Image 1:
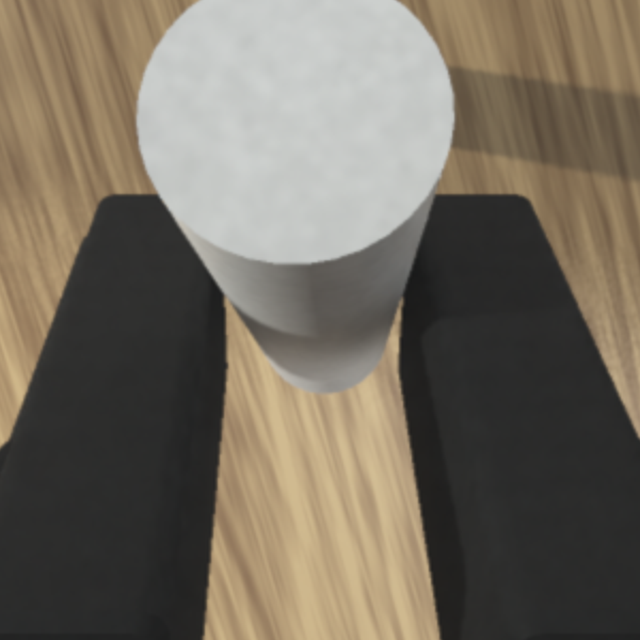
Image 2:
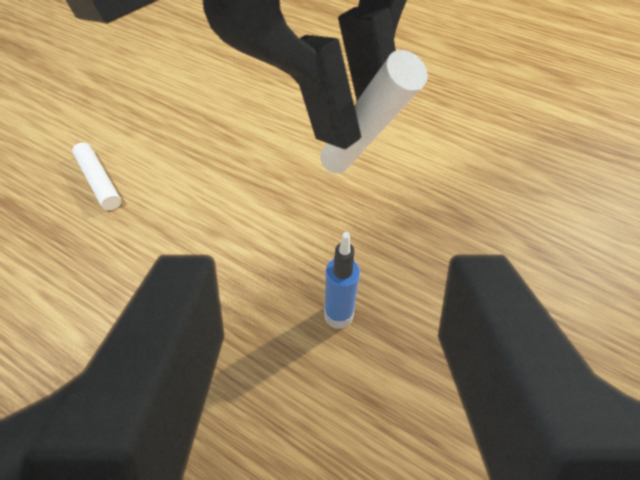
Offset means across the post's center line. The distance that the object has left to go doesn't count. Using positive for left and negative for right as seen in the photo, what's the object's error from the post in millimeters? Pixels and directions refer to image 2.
+6 mm
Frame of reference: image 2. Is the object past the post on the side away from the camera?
Yes
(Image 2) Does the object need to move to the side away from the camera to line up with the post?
No
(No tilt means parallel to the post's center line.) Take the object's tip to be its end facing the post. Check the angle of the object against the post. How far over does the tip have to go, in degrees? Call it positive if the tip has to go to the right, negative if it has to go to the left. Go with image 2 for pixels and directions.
+19°
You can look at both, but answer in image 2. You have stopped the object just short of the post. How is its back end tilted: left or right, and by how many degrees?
Right, 19°
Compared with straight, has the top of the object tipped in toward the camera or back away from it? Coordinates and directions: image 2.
It has tipped 16 degrees in toward the camera.
